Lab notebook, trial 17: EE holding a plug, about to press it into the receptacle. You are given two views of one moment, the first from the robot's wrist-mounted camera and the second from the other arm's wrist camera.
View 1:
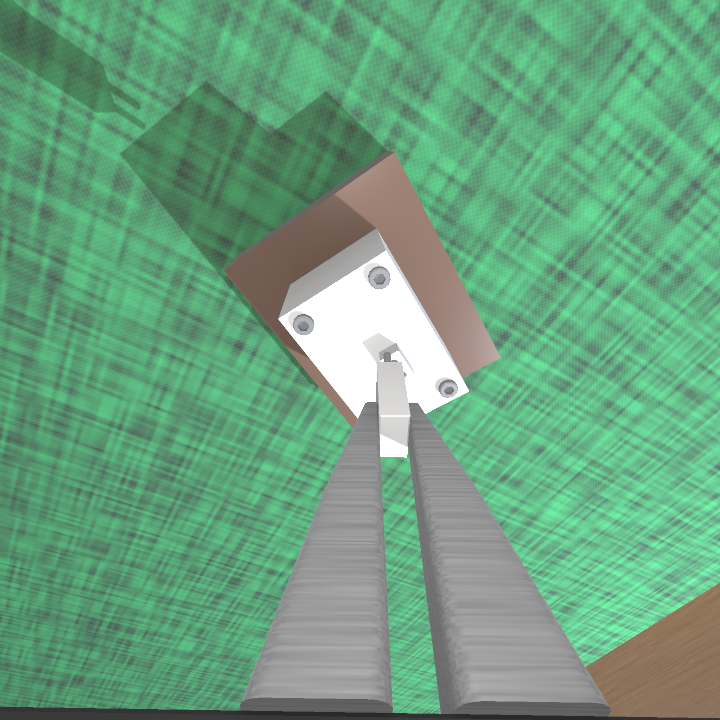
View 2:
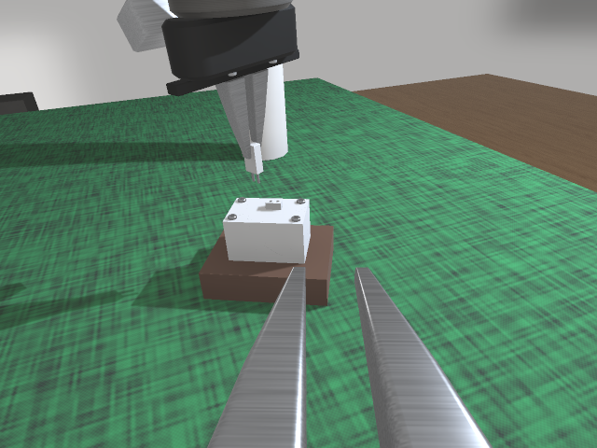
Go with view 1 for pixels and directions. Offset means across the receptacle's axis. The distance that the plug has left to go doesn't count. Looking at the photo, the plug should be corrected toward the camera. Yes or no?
No

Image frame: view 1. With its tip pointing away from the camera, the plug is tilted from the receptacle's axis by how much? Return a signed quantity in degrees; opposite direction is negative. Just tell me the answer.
-1

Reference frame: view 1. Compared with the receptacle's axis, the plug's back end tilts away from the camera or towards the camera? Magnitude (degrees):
Away, 1°

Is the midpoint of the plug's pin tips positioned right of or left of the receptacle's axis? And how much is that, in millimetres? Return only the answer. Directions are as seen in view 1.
Left, 2.8 mm

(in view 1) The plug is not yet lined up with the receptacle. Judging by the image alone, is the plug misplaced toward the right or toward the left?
Toward the left

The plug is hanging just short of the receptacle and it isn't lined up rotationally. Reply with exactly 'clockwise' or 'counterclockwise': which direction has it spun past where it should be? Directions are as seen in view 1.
clockwise

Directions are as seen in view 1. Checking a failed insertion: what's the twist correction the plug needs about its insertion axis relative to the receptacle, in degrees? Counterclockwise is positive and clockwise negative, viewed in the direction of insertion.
32°

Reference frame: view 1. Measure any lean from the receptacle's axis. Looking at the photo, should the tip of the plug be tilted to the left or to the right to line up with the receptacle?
To the left.

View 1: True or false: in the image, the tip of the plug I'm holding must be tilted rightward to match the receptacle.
False
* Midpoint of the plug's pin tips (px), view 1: [386, 363]
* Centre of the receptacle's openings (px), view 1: [398, 369]
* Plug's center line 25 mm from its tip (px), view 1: [392, 424]
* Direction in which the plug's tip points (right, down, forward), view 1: [0.01, -0.50, 0.86]
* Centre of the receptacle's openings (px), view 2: [273, 201]
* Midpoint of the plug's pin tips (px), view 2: [256, 181]
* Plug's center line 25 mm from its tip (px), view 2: [251, 149]
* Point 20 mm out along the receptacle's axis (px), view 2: [271, 175]
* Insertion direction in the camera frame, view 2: [0.05, 0.86, 0.50]
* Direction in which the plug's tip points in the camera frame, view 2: [0.06, 0.83, 0.55]
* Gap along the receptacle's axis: 14.6 mm
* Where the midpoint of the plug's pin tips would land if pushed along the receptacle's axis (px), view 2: [258, 200]
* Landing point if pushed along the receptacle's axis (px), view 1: [381, 339]
